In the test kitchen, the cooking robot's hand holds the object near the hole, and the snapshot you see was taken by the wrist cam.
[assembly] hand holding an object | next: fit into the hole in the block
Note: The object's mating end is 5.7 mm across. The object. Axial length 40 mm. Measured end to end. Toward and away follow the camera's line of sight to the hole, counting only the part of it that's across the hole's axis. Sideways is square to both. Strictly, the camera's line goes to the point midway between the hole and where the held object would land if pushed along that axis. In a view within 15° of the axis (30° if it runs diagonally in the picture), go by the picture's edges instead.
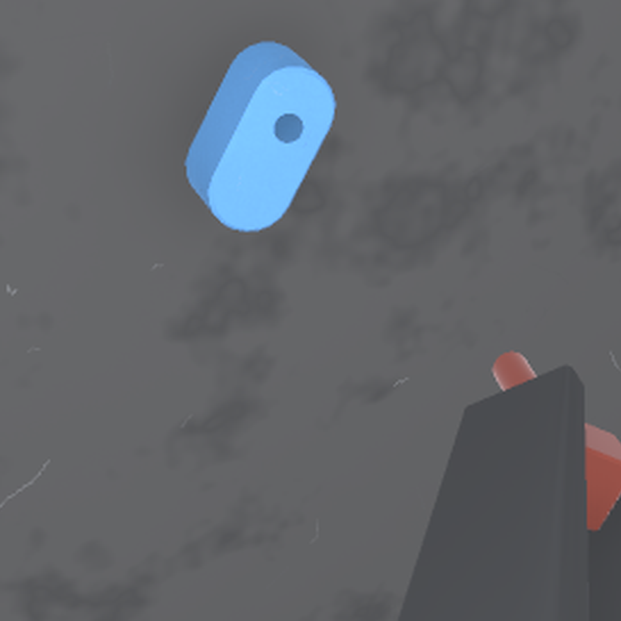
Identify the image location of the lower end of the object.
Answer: (510, 368)
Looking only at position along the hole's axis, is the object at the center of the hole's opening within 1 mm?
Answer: no
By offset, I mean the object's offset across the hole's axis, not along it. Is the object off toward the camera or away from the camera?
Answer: away from the camera
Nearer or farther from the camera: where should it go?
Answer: nearer
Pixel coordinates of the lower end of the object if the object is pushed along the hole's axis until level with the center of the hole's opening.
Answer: (319, 171)
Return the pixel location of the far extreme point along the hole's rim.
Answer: (298, 138)
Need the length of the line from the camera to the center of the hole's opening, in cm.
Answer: 23.7 cm
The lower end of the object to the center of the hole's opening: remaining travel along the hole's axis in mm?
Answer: 76 mm
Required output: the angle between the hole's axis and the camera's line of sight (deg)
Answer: 30 degrees
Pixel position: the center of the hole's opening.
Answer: (288, 128)
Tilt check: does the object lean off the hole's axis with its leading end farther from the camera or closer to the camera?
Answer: farther
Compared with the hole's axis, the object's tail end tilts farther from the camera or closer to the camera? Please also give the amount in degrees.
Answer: closer, 19 degrees
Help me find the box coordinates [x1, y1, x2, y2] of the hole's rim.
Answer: [273, 113, 303, 143]
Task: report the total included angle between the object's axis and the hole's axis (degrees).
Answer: 19 degrees
